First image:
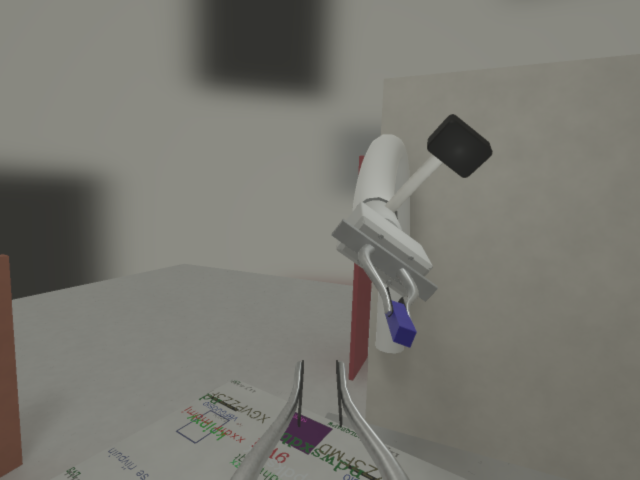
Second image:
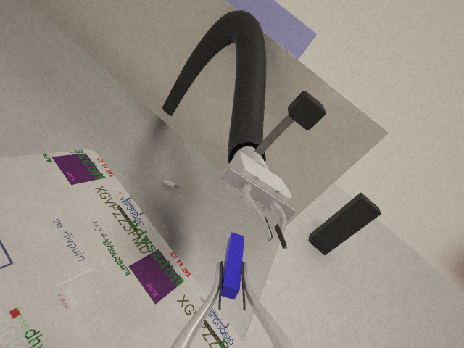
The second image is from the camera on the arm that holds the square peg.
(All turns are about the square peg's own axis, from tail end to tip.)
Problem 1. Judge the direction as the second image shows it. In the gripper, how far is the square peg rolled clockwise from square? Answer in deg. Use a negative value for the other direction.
17
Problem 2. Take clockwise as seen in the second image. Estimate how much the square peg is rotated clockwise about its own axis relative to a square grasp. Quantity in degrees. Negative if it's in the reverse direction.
17
